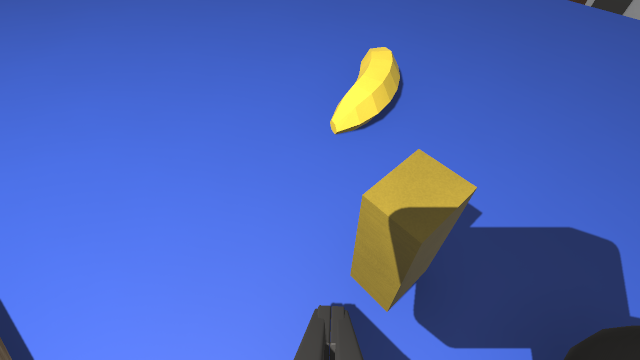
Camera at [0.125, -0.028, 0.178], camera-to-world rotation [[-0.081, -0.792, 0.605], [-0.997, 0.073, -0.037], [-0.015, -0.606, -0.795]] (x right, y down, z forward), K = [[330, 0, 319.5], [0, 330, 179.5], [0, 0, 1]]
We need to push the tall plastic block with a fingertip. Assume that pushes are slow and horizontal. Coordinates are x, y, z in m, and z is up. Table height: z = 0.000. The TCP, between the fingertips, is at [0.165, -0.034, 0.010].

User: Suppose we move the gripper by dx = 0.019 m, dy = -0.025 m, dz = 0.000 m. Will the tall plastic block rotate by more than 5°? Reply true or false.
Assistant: false

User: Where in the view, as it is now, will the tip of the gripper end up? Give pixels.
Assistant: [375, 281]

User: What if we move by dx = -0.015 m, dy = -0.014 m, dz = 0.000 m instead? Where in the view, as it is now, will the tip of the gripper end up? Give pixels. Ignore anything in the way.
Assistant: [365, 358]
